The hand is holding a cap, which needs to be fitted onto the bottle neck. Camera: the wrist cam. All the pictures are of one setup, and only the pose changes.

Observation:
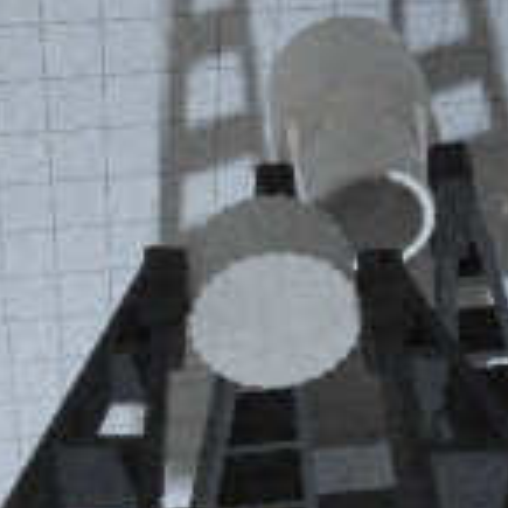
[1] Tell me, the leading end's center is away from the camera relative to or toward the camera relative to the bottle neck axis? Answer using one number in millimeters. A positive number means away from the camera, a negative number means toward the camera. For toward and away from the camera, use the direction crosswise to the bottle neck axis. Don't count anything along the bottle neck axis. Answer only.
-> 2.8
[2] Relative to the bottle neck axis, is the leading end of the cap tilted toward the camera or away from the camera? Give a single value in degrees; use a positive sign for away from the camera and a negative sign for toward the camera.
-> -2
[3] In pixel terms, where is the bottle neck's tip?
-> (373, 221)
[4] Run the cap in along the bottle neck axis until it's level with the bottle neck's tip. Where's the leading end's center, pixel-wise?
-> (266, 251)
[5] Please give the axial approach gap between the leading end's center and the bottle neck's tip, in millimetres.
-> 3.4

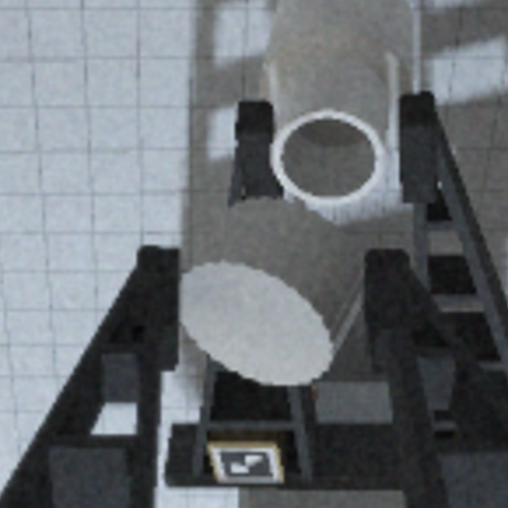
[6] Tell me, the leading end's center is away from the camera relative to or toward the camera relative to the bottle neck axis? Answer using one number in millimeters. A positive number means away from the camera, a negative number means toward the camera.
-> 3.8
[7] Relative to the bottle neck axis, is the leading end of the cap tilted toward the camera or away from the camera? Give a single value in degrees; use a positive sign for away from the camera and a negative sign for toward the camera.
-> -10
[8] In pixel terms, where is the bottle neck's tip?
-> (328, 159)
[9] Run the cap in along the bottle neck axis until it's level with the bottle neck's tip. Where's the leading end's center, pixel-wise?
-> (302, 174)
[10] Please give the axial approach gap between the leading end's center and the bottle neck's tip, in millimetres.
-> 25.5

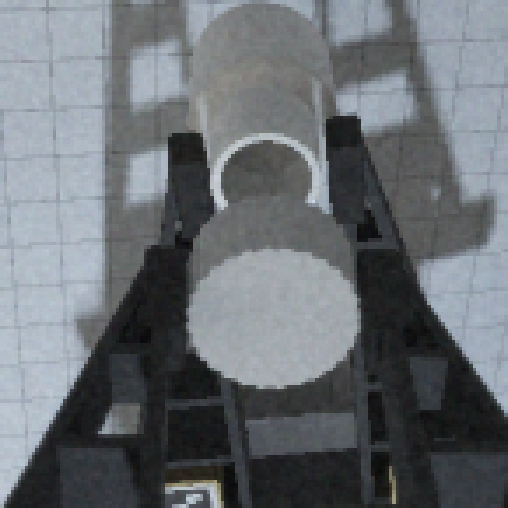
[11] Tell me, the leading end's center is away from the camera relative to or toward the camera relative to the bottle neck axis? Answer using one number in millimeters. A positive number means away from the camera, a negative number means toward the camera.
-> 0.0
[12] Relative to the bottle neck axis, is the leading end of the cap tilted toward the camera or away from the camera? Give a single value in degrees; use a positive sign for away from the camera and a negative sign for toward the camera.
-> 0
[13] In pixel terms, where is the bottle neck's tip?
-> (266, 181)
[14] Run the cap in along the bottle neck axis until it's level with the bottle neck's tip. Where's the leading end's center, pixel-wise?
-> (266, 181)
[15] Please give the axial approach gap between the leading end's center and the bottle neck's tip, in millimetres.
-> 26.9

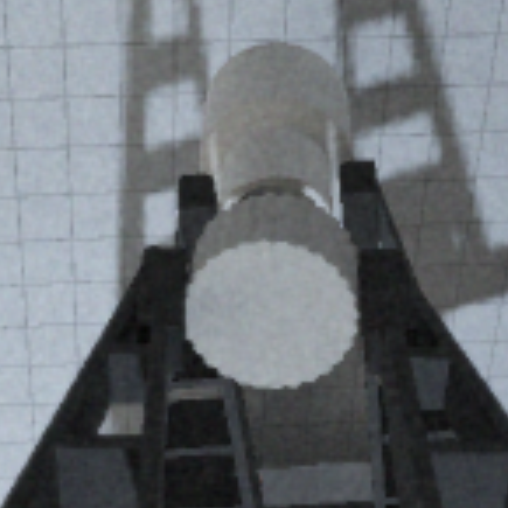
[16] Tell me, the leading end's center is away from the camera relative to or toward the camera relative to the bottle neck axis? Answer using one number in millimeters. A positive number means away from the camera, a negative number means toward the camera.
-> -2.0
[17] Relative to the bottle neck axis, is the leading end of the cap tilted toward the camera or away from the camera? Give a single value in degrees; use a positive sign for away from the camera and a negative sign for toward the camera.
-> 2
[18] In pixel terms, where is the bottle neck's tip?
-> (275, 226)
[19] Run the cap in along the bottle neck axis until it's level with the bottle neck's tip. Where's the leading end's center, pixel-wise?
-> (276, 216)
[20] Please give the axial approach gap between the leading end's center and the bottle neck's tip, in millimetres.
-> 16.2

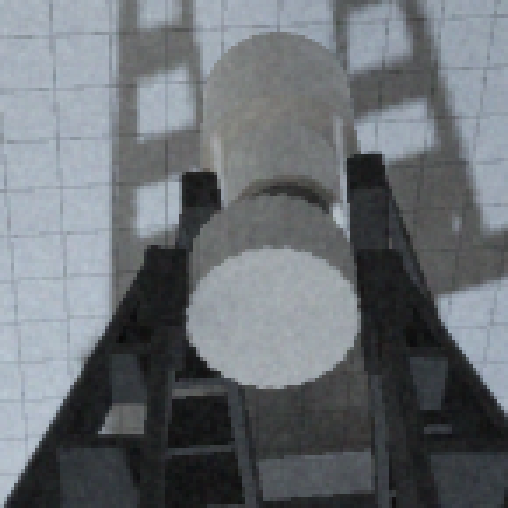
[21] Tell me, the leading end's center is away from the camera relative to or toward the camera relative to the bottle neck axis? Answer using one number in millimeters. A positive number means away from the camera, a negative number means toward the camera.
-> 0.7
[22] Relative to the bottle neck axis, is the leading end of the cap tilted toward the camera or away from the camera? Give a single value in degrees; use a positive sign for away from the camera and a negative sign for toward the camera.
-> 0
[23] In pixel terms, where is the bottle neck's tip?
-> (285, 226)
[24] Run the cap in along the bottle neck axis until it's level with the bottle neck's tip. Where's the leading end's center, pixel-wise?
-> (269, 231)
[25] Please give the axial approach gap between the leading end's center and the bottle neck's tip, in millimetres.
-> 10.4

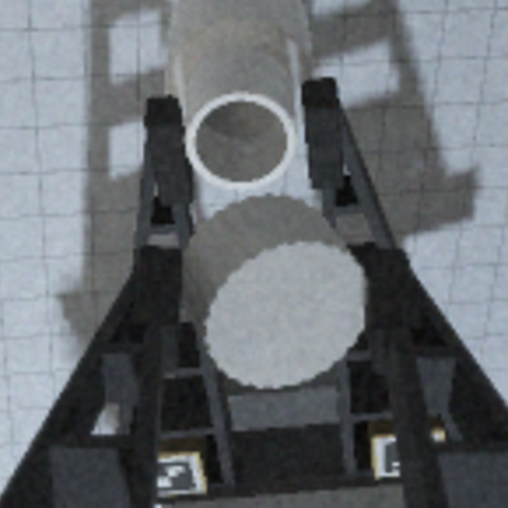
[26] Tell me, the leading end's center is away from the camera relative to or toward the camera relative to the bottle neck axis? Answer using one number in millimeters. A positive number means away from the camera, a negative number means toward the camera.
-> 6.3
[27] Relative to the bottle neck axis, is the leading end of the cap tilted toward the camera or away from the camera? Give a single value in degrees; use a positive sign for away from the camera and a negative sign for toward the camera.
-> 1
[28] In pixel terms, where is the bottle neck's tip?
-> (241, 142)
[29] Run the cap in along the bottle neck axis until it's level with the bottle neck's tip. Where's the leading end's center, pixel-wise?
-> (253, 172)
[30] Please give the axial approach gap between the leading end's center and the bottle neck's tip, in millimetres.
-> 30.5
